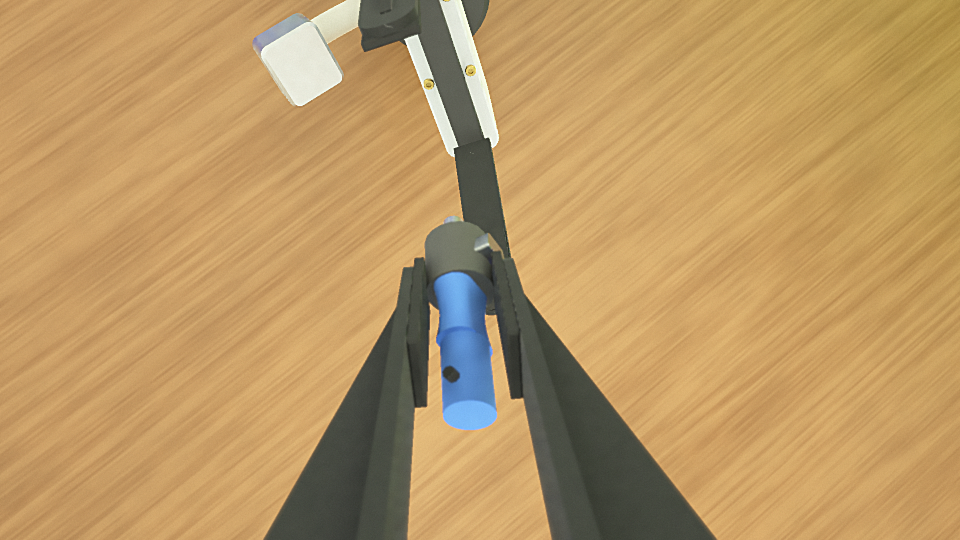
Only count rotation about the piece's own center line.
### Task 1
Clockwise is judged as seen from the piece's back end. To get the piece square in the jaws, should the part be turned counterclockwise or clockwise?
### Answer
clockwise
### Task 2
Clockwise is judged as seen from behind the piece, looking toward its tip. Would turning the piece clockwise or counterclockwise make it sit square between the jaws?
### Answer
clockwise
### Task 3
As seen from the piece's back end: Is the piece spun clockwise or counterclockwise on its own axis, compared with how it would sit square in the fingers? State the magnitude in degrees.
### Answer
26.3° counterclockwise
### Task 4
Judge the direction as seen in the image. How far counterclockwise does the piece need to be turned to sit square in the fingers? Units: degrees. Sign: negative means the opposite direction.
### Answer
-26.3
